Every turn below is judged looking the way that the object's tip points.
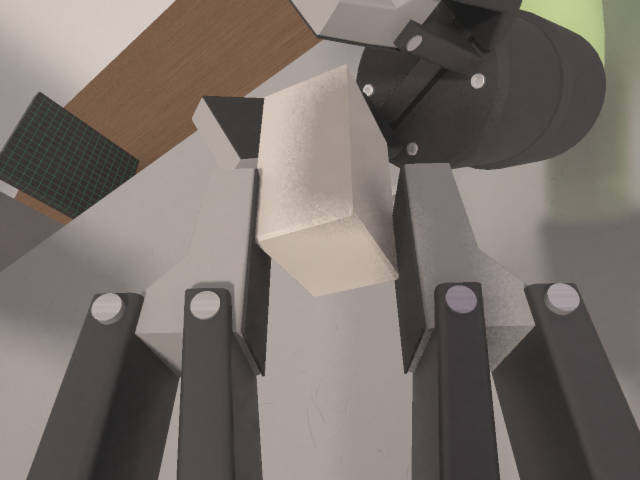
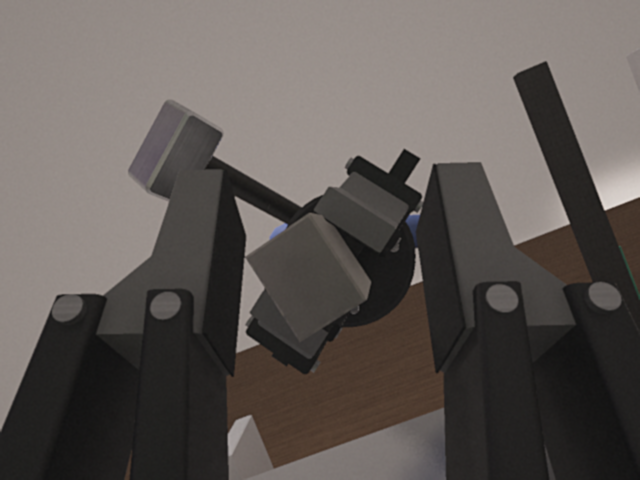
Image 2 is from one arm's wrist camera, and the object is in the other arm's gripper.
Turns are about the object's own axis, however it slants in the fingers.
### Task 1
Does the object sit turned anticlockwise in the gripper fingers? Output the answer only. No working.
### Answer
yes

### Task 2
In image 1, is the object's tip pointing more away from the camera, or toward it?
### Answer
away
